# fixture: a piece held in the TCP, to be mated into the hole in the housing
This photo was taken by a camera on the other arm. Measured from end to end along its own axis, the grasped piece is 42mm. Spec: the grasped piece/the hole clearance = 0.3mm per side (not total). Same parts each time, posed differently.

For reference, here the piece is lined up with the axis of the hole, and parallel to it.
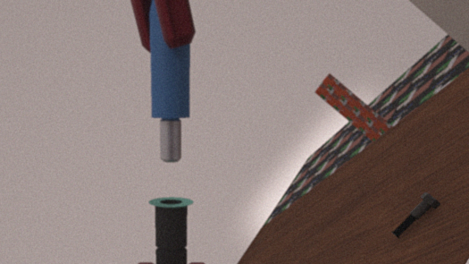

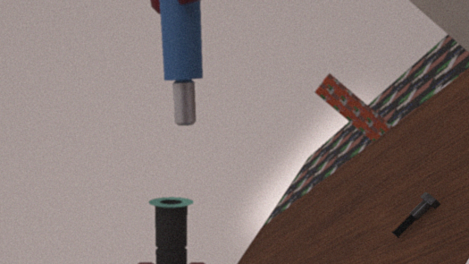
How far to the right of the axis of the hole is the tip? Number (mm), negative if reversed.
3.8

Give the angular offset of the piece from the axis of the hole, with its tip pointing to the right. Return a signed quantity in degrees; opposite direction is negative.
3

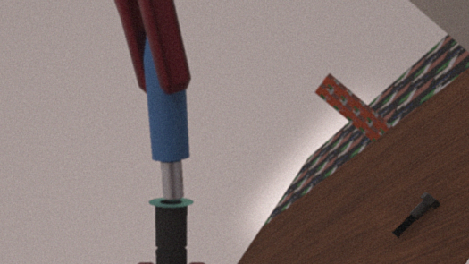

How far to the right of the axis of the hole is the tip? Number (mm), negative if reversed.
0.7

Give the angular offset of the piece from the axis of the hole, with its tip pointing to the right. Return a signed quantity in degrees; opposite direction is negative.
4

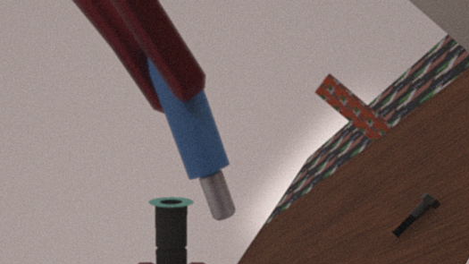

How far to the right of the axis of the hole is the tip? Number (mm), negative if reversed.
13.4

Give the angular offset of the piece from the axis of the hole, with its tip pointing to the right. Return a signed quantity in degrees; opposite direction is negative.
21

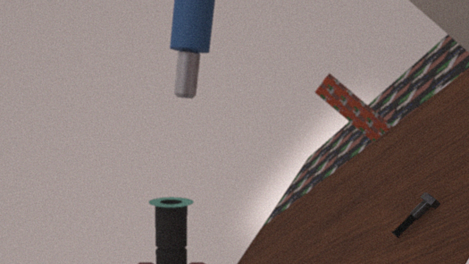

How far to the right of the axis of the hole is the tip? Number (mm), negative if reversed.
3.5

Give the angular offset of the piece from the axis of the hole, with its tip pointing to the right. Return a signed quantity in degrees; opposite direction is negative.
-6

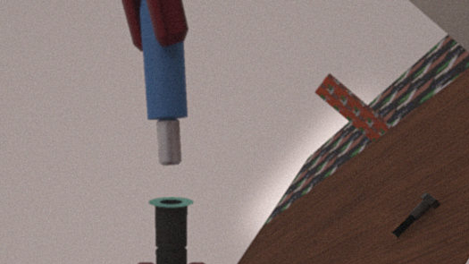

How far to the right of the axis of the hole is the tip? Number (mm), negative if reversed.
-0.1

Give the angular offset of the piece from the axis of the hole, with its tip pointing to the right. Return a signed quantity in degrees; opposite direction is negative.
3

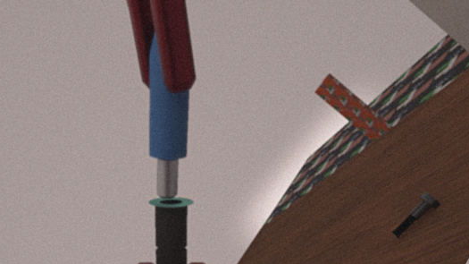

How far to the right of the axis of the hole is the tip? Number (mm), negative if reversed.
-1.1

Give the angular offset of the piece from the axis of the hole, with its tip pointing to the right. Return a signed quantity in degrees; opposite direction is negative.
-2

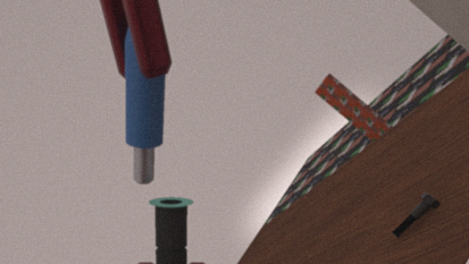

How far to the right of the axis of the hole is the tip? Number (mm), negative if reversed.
-7.3

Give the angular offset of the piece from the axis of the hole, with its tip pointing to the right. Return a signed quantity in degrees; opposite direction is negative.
-3
